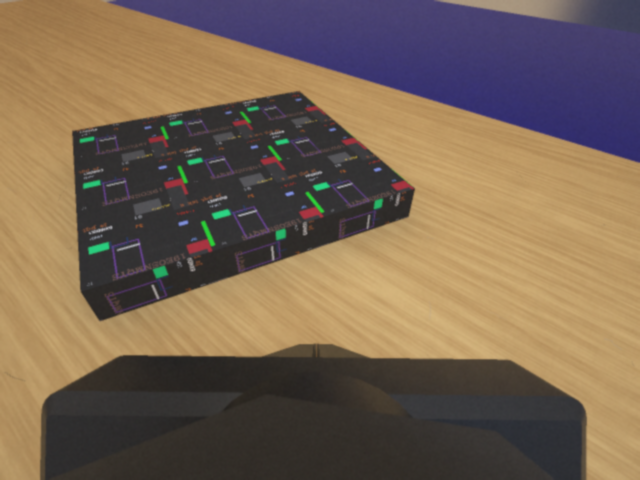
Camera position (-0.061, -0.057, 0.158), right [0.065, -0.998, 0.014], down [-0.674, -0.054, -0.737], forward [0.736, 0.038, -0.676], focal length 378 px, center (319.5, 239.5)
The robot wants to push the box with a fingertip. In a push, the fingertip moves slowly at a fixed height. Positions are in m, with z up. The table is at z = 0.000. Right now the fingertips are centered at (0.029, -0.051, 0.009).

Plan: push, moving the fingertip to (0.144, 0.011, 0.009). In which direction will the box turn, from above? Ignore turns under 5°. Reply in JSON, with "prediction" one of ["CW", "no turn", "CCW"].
{"prediction": "no turn"}
